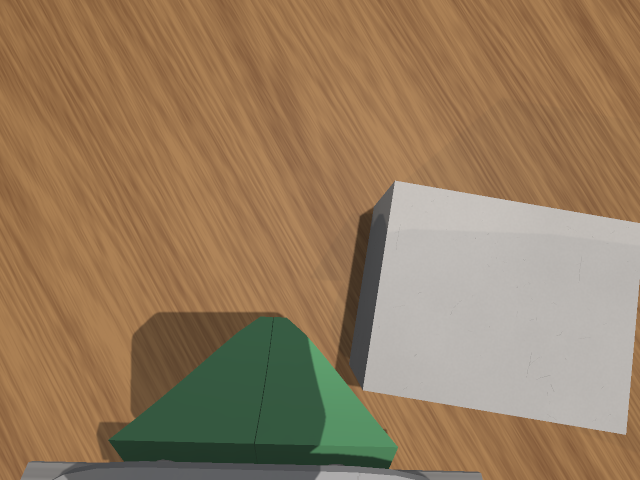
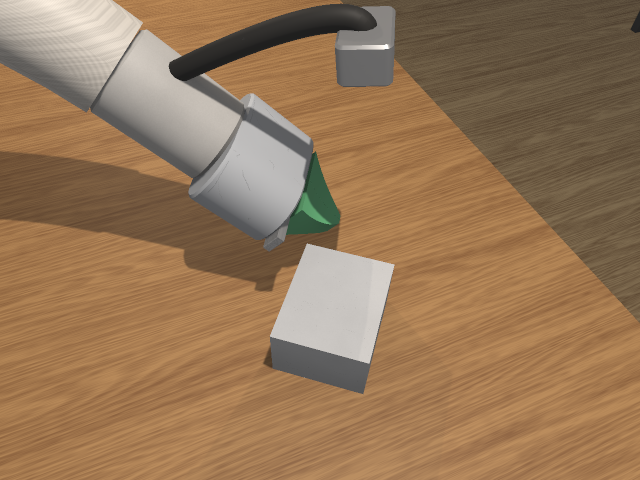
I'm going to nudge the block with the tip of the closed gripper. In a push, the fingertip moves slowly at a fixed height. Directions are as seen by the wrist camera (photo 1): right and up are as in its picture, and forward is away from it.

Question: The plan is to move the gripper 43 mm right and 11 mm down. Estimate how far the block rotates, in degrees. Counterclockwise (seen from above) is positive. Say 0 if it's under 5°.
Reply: 24

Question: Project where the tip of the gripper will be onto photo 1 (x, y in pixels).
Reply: [412, 361]

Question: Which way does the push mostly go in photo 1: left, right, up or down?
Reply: right

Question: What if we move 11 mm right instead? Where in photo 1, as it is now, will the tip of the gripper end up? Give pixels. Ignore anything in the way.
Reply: [310, 328]
